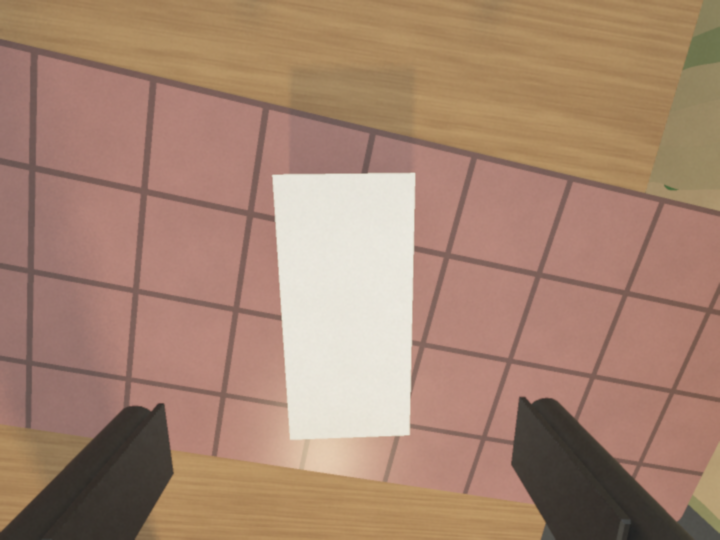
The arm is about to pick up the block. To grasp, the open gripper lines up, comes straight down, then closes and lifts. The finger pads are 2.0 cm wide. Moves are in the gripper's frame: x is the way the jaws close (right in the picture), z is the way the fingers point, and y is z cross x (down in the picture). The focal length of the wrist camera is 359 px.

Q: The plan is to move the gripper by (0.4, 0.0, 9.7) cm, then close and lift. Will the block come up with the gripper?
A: Yes.

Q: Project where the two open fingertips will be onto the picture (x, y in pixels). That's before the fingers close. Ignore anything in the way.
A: (268, 306) and (435, 305)

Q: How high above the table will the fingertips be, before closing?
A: 2.7 cm

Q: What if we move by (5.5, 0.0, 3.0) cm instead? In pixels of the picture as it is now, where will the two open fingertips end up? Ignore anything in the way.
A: (384, 372) and (633, 368)

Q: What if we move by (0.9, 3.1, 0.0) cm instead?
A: (219, 539) and (535, 528)

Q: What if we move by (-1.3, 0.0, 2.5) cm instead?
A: (166, 383) and (437, 378)
